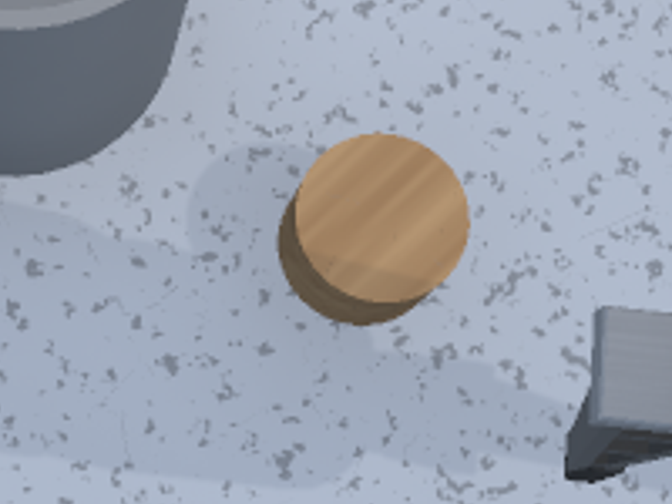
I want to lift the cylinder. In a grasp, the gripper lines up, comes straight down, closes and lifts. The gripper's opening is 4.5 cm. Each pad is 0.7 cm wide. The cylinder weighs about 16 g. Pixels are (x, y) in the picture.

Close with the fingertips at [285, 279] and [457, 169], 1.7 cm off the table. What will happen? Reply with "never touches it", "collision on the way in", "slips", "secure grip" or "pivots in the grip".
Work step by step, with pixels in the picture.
Way in: clear.
The fingers overlap it by 0.9 cm from their tips.
Width at the pads: 3.6 cm
Once gripped, the pads press on it head-on.
Weight: about 16 g
Center of mass: [370, 231], 0.1 cm horizontally from the middle of where it's gripped
The pads can hold that.
Answer: secure grip
